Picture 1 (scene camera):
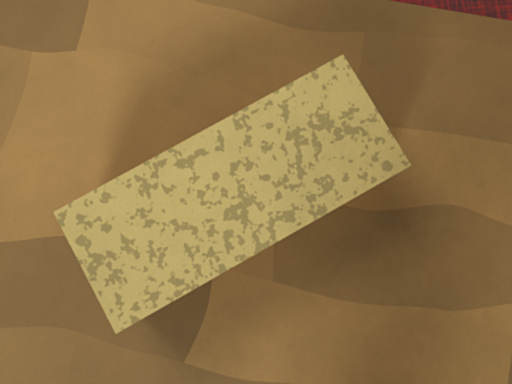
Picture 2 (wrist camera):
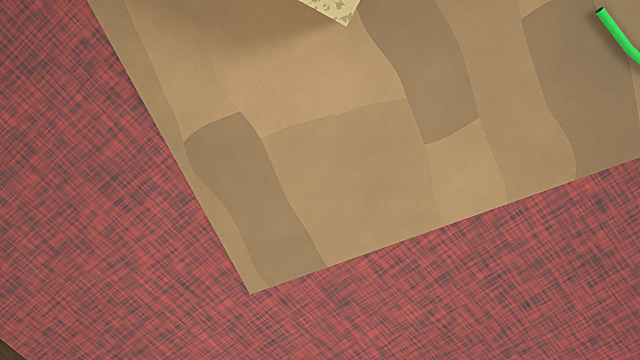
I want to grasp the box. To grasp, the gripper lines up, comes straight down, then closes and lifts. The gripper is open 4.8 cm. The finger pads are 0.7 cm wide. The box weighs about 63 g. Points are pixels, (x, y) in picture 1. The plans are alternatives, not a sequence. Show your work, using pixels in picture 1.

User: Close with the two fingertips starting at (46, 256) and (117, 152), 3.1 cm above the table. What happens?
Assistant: Way in: clear.
The fingers overlap it by 0.9 cm from their tips.
They meet a corner or a slope.
That's too steep for friction to hold.
Answer: It slips out as the fingers close.

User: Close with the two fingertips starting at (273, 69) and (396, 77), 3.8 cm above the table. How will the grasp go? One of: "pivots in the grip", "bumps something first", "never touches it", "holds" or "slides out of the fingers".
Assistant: Way in: clear.
The fingers overlap it by 0.3 cm from their tips.
They meet a corner or a slope.
That's too steep for friction to hold.
Answer: slides out of the fingers
